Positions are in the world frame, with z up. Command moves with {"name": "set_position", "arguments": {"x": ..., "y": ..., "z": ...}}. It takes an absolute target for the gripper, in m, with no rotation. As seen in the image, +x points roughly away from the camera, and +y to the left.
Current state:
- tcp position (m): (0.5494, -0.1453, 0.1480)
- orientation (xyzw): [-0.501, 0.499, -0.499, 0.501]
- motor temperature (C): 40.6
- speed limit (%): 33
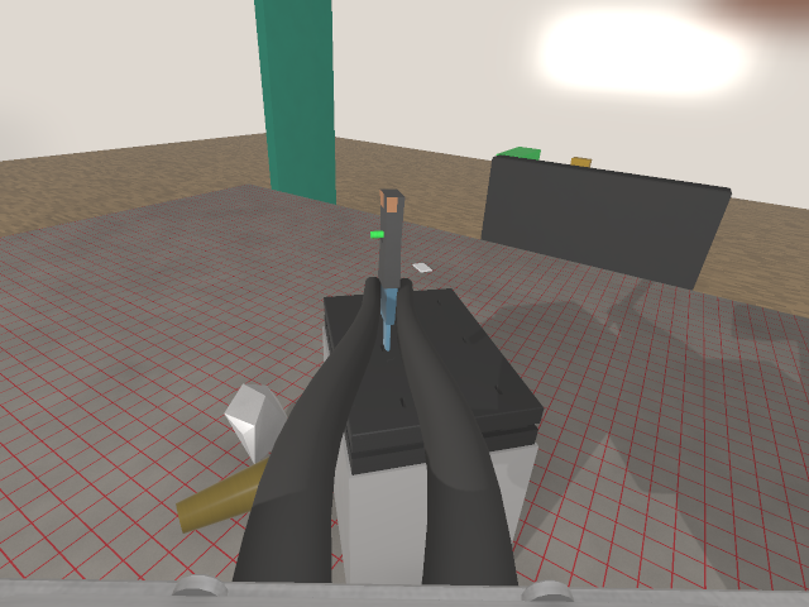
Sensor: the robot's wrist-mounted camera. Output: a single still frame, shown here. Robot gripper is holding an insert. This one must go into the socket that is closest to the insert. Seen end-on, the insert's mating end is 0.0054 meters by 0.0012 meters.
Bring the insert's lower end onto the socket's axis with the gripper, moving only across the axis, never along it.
{"name": "set_position", "arguments": {"x": 0.5495, "y": -0.1522, "z": 0.1480}}

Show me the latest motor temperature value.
40.6 C

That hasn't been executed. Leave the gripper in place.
{"name": "set_position", "arguments": {"x": 0.5494, "y": -0.1453, "z": 0.1480}}
